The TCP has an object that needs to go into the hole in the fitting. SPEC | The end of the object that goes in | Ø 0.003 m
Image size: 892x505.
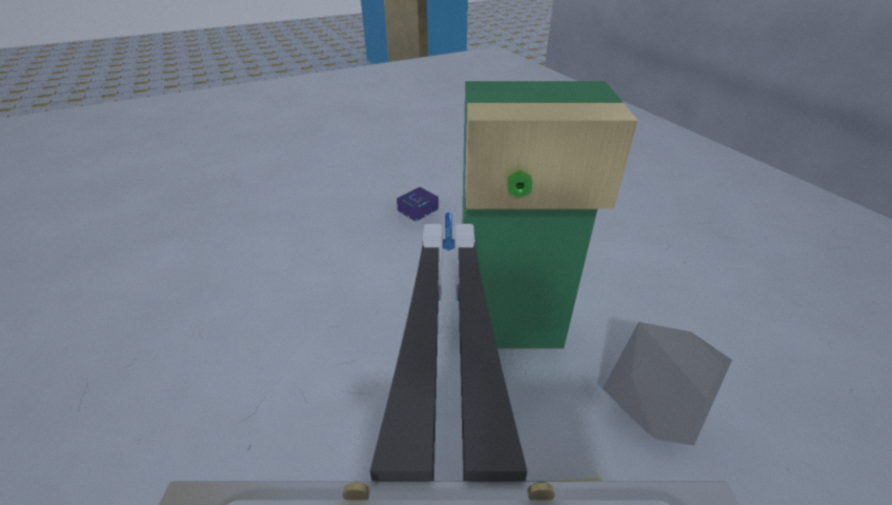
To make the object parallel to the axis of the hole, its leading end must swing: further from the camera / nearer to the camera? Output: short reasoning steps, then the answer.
Leading end at (448, 214)
10 mm back along its center line: (448, 230)
If it were straight, that would be at (448, 229)
The difference has a component of 1.1 px further from the camera
At about 2.07 px/mm, that's 1.1 / 2.07 = 0.5 mm
Its tail end leans asin(0.5 / 10) = 3° that way, so its leading end points nearer to the camera
Answer: Further

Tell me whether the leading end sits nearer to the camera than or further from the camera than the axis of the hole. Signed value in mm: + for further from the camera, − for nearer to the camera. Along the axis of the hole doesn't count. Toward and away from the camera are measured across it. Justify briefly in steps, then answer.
Leading end at (448, 214), hole at (520, 186)
Gap along the axis ≈ 4.8 mm
Pushed straight in, it lands at (448, 208)
Its miss has a component of 12.5 px further from the camera
Scale that way ≈ 2.06 px/mm
Offset = 12.5 / 2.06 = 6.1 mm
Answer: 6.1

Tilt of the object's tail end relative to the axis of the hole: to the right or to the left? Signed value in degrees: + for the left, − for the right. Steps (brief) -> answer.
Leading end at (448, 214)
10 mm back along its center line: (448, 230)
If it were straight, that would be at (448, 229)
The difference has a component of 0.2 px to the left
At about 2.54 px/mm, that's 0.2 / 2.54 = 0.1 mm
Its tail end leans asin(0.1 / 10) = 1° that way, so its leading end points to the right
Answer: 1

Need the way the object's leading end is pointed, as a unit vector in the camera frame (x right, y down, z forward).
[0.00, -0.65, 0.76]
